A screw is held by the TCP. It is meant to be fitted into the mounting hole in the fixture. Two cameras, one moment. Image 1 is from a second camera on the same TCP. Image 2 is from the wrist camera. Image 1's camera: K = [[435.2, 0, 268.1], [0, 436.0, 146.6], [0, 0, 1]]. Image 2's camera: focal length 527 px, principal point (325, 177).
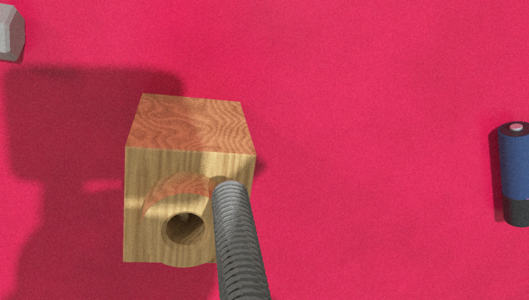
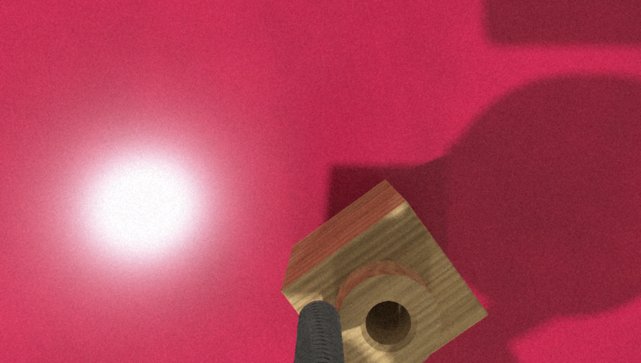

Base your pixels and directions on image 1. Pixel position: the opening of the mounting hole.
(185, 231)
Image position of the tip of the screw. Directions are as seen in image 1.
(229, 195)
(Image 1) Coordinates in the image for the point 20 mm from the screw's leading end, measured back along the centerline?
(236, 241)
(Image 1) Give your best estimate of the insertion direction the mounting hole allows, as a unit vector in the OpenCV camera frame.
[-0.16, -0.41, 0.90]
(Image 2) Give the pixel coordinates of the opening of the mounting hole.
(388, 325)
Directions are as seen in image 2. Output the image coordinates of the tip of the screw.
(319, 319)
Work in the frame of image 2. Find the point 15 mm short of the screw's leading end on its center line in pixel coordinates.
(319, 346)
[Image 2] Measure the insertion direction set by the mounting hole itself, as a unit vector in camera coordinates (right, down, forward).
[0.00, -0.11, 0.99]
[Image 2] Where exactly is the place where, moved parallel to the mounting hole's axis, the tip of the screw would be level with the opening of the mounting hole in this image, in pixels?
(319, 319)
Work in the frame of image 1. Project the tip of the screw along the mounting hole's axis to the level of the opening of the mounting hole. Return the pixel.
(229, 194)
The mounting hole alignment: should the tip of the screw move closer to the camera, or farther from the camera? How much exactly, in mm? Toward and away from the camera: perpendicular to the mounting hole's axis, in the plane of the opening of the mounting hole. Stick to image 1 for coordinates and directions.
10.7 mm farther
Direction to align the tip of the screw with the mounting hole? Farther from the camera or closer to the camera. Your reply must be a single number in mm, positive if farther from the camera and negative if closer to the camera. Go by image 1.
10.7
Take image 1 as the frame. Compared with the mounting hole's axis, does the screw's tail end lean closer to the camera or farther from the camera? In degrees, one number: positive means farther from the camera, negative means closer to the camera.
1
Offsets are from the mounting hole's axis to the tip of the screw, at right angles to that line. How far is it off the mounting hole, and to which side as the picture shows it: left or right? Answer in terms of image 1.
12.4 mm to the right
